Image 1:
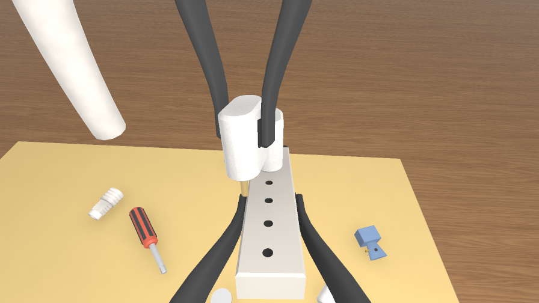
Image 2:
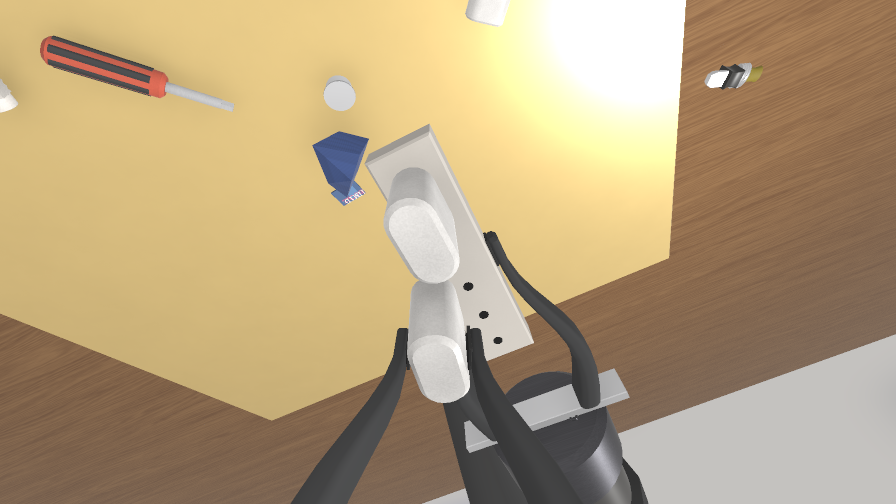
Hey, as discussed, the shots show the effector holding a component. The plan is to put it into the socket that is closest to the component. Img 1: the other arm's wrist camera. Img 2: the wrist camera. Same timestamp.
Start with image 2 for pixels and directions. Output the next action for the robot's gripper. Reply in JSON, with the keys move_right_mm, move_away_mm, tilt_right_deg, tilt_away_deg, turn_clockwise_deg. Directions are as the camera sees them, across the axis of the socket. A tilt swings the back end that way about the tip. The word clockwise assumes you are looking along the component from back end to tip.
{"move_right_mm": 11.3, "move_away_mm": -3.9, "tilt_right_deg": 1, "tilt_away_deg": -4, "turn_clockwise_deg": -13}
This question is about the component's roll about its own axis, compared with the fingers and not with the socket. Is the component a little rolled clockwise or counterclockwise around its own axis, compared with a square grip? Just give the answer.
Counterclockwise
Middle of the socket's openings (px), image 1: (268, 191)
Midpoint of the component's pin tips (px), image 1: (250, 185)
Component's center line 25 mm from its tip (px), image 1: (246, 151)
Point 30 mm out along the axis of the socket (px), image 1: (268, 149)
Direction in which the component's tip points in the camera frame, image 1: [0.04, 0.86, 0.51]
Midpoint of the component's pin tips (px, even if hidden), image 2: (437, 285)
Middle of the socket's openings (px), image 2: (460, 271)
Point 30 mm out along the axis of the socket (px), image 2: (465, 309)
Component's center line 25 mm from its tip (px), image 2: (438, 321)
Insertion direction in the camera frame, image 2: [-0.05, -0.48, 0.88]
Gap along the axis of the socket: 4.2 mm
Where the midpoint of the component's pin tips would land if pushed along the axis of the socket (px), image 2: (437, 280)
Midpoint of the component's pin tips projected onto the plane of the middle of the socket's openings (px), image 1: (250, 190)
